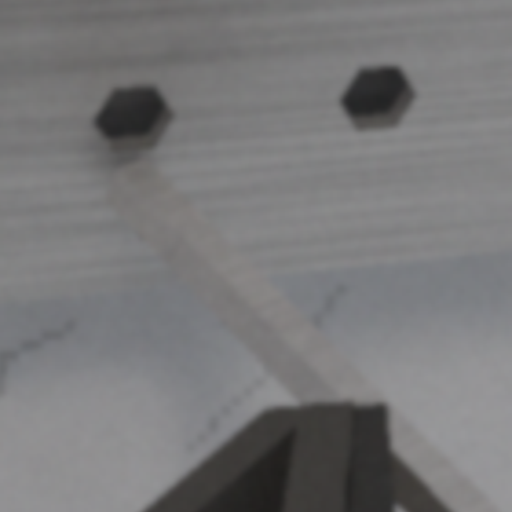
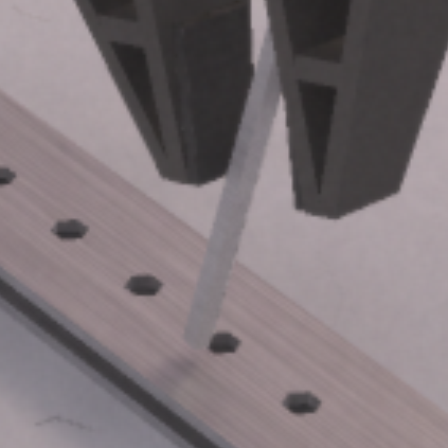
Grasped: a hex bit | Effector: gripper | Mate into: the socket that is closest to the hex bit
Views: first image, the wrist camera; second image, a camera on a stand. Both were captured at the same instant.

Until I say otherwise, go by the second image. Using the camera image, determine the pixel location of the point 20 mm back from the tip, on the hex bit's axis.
x=231, y=216

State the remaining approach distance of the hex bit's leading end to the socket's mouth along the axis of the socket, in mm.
2 mm

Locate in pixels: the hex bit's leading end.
x=197, y=338

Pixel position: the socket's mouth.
x=221, y=342

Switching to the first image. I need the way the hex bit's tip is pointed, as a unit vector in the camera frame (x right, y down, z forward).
[-0.58, -0.37, 0.72]

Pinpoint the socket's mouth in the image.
x=133, y=119

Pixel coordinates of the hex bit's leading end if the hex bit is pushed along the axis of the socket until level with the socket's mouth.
x=126, y=170

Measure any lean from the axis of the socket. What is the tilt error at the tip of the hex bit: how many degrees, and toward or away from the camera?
10° toward the camera

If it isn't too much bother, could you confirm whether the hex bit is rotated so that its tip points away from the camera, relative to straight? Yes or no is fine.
No

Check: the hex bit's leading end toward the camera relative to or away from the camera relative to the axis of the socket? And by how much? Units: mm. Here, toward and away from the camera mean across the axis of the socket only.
3 mm away

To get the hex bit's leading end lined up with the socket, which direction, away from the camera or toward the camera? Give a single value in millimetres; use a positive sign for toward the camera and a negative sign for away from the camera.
3

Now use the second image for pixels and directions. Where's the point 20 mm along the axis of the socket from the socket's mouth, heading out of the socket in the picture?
x=227, y=179

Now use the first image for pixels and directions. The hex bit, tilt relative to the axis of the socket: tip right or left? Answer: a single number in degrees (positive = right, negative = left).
-16

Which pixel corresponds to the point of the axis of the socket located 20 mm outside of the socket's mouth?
x=209, y=322

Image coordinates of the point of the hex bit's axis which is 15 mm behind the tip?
x=282, y=339

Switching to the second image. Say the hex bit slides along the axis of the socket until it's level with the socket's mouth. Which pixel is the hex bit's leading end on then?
x=197, y=351

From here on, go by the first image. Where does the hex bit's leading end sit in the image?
x=131, y=185
